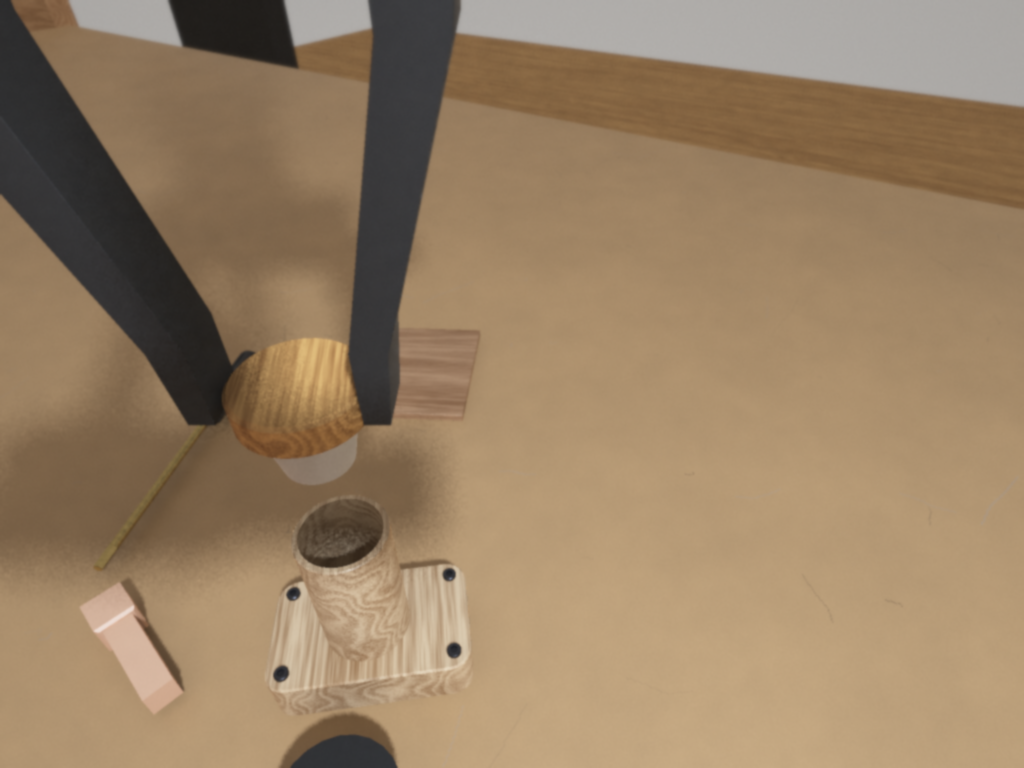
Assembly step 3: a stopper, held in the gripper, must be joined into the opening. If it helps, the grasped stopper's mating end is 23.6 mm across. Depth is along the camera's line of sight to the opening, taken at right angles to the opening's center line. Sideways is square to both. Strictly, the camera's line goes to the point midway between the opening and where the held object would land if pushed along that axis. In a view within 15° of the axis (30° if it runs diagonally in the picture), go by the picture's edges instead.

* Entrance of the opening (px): (340, 531)
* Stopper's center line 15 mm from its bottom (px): (307, 415)
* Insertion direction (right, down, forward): [0.02, 0.77, 0.63]
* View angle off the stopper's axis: 45 degrees
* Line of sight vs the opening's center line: 40 degrees
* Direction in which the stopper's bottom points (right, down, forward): [0.00, 0.75, 0.66]
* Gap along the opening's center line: 29 mm
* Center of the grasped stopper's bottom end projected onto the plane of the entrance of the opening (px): (341, 527)
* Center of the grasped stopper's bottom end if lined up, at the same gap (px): (318, 460)

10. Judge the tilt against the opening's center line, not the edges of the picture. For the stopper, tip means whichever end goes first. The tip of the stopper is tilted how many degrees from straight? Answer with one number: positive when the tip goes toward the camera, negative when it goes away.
-2°

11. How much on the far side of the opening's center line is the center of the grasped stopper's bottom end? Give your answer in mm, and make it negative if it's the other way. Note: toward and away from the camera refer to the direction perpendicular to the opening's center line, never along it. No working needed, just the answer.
1

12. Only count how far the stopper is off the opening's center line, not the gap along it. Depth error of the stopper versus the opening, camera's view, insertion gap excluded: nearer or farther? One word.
farther
